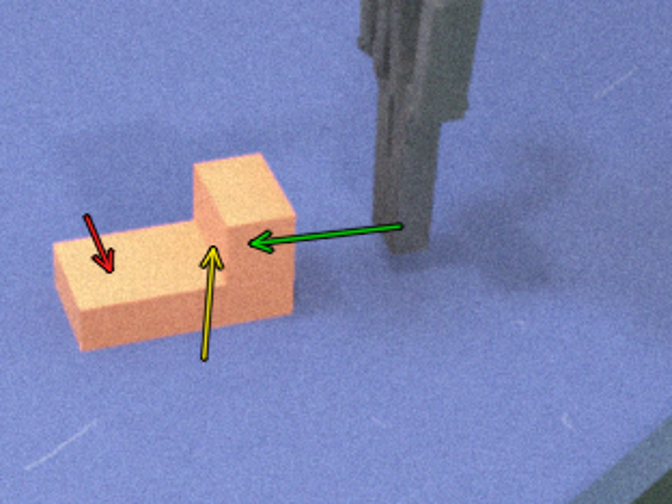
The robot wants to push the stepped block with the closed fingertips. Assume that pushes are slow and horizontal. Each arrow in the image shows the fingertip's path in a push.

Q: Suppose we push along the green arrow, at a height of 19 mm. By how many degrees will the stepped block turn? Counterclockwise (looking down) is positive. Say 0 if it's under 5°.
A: 0

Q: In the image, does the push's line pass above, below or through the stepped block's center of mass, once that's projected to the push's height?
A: Through it

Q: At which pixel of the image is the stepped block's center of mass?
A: (193, 260)

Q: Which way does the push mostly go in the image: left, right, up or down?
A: left

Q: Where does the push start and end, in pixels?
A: From (400, 226) to (252, 243)
